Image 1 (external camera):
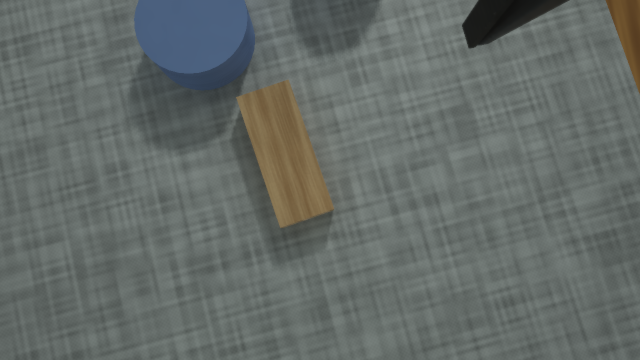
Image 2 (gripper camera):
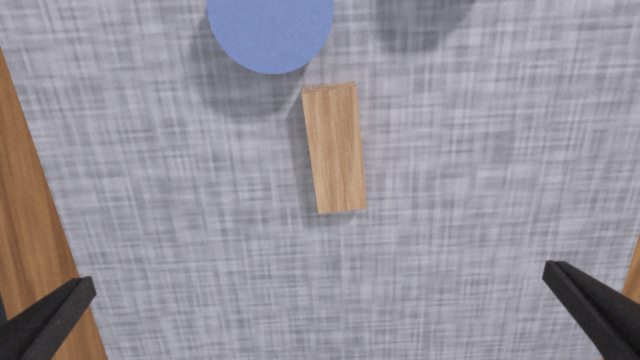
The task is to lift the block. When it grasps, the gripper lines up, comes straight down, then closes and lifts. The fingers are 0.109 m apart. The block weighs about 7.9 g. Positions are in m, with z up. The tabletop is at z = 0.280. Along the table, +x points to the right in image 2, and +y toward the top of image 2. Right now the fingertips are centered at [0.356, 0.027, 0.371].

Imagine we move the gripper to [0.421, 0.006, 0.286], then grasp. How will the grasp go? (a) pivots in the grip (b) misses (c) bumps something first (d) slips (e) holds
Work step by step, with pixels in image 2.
Open fingertips: [340, 199] and [582, 191]
Their height above the table: 0.006 m
Way in: a finger hits the block at [337, 209].
Answer: c
